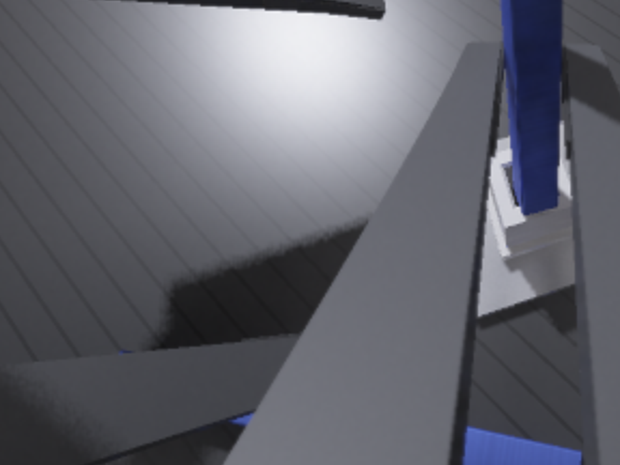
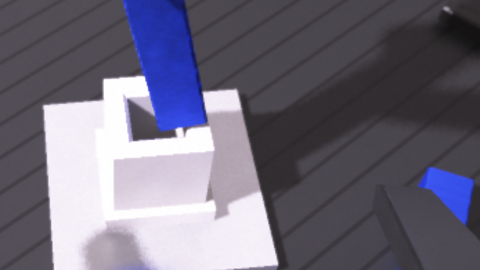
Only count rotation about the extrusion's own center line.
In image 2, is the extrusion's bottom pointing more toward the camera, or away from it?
away

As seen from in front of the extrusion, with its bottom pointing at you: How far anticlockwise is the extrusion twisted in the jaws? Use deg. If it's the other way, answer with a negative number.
-17

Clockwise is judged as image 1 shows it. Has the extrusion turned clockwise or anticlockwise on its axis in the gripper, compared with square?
anticlockwise

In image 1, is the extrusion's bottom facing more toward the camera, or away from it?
away

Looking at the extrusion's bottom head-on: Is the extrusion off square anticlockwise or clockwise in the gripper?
clockwise
